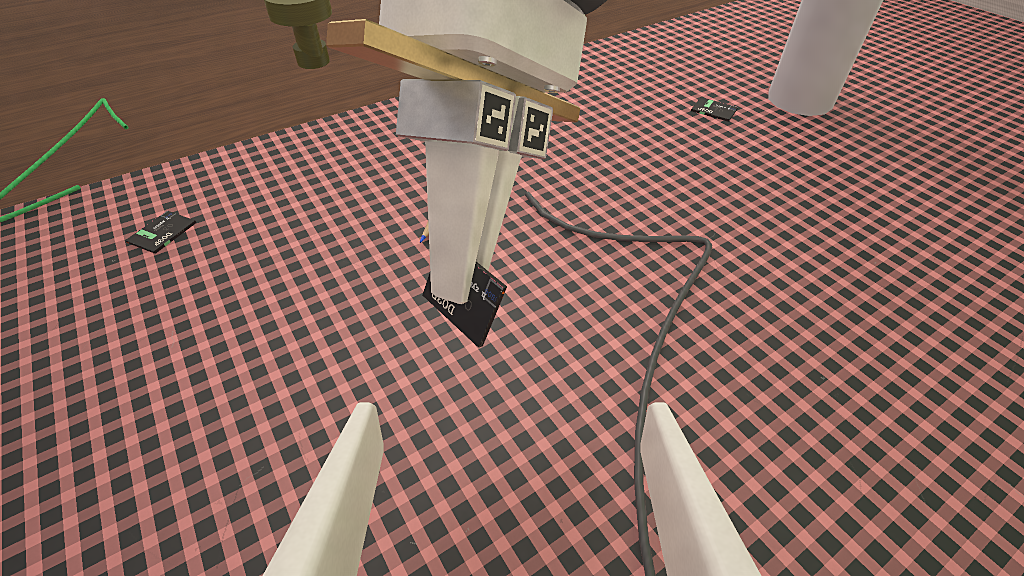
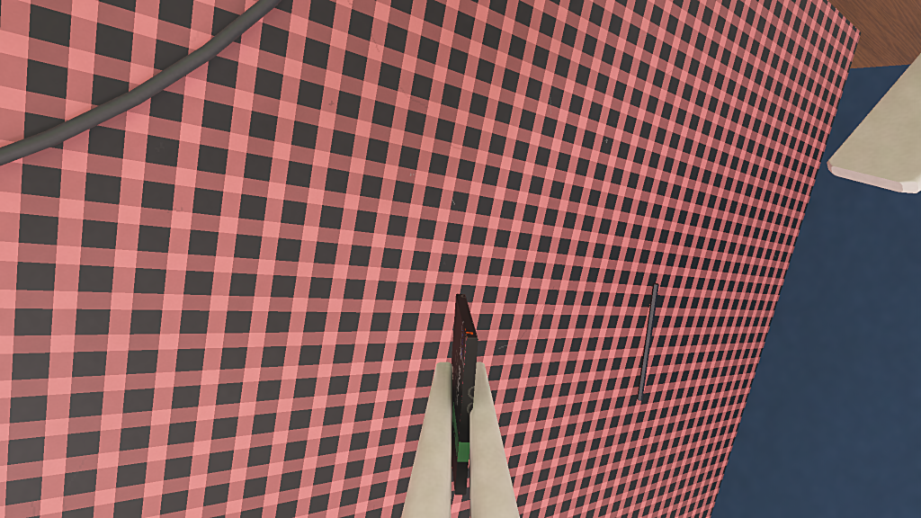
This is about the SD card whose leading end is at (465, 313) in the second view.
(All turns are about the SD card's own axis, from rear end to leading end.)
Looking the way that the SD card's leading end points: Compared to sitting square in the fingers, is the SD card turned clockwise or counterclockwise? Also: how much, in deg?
Clockwise, 5 degrees
